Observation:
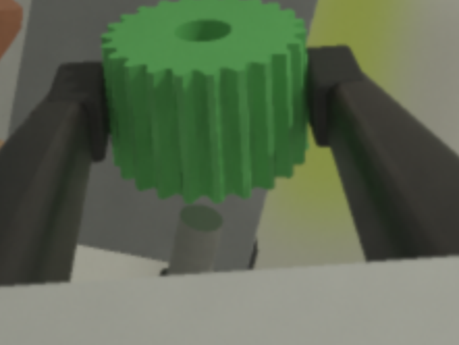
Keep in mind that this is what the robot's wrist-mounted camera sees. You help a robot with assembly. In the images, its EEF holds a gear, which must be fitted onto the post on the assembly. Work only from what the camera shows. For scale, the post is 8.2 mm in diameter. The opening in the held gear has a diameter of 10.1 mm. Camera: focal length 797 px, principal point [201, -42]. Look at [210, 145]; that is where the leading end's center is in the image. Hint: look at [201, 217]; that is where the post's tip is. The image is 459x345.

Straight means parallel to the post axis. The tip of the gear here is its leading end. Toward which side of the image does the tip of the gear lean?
Right

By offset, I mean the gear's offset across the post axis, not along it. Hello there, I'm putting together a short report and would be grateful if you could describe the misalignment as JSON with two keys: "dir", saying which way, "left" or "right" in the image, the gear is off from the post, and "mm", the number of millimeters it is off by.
{"dir": "left", "mm": 1.2}

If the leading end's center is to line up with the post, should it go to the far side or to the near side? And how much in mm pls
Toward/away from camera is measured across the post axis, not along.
2.1 mm to the near side

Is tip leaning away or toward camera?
away

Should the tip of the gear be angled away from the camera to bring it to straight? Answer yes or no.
no

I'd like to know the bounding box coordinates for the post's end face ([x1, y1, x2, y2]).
[179, 204, 223, 231]

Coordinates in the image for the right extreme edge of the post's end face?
[222, 222]

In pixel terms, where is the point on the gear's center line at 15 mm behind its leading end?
[205, 70]

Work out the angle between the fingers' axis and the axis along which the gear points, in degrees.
90

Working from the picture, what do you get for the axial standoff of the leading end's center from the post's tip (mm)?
13.6

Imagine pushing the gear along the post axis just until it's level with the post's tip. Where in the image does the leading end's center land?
[196, 209]

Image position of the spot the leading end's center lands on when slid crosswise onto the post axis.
[215, 153]

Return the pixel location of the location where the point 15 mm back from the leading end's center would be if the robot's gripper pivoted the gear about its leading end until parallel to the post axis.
[226, 71]
